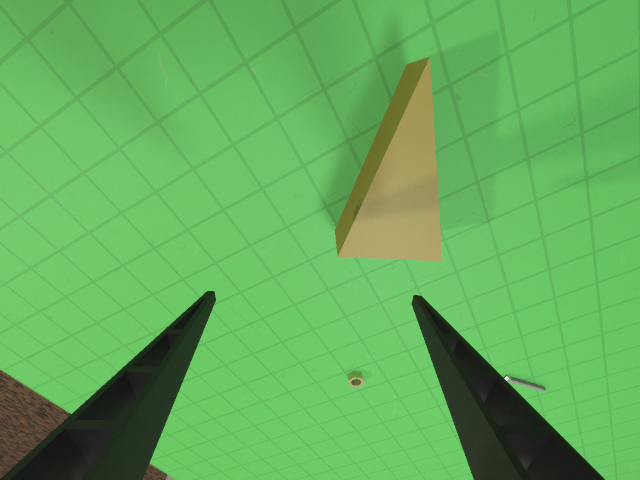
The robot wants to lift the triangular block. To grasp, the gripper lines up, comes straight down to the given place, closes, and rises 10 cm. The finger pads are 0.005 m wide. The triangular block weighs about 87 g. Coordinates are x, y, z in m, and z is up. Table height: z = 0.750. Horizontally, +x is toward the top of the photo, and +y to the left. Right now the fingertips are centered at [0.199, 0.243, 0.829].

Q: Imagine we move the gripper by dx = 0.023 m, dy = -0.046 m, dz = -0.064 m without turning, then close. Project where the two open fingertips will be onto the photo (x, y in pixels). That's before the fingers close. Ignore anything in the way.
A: [326, 191] and [466, 194]

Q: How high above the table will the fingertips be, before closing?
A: 0.015 m

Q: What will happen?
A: It's held firmly, and lifts cleanly.

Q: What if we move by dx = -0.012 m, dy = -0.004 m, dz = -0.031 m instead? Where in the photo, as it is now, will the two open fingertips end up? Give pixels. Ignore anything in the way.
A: [245, 275] and [398, 278]
